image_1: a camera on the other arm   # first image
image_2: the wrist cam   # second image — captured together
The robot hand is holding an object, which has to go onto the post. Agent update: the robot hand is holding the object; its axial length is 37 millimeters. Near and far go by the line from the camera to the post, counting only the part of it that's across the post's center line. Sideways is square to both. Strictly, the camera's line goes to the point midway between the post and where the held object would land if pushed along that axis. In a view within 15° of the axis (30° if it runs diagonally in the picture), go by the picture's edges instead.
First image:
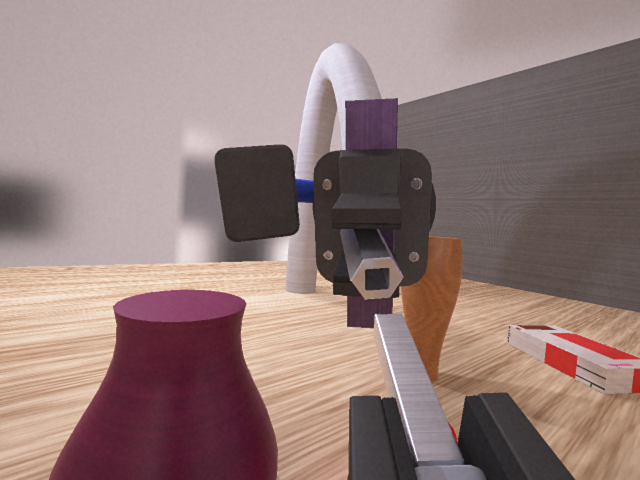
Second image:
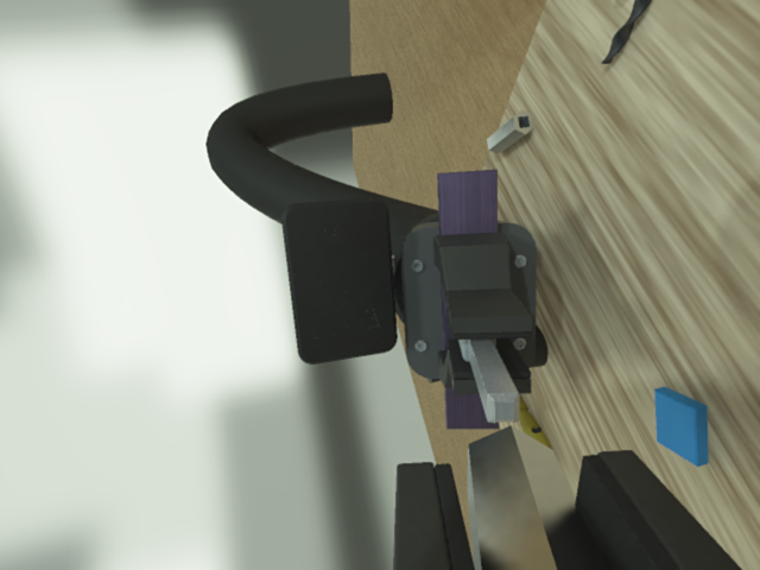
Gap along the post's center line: 16.5 mm
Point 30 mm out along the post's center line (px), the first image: [368, 267]

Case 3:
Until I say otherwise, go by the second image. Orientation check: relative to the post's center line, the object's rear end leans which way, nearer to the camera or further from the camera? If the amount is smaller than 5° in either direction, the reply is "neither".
neither
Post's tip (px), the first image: [387, 322]
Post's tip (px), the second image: [504, 411]
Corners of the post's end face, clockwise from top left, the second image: [491, 399], [517, 398], [517, 423], [491, 423]
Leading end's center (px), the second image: [508, 467]
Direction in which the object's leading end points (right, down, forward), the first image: [0.04, 0.38, -0.93]
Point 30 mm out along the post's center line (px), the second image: [554, 537]

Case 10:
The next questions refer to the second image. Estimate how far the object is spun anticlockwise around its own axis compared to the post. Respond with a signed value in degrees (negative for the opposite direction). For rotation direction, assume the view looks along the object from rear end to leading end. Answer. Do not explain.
-3

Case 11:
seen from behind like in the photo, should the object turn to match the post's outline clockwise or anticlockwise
anticlockwise
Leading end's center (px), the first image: [377, 279]
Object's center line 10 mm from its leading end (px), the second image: [521, 515]
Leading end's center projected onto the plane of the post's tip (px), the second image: [490, 412]
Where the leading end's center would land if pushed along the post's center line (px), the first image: [389, 312]

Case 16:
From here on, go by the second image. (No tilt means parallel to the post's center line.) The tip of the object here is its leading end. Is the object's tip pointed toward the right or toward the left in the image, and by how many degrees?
Toward the right, 2°
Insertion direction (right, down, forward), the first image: [0.02, 0.33, -0.94]

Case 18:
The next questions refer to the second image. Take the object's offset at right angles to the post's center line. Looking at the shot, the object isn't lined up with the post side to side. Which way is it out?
Left

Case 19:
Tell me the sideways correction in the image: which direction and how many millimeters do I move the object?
Right, 2.6 mm

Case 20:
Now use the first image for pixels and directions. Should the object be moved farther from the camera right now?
Yes

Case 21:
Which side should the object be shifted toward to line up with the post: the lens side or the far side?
the far side
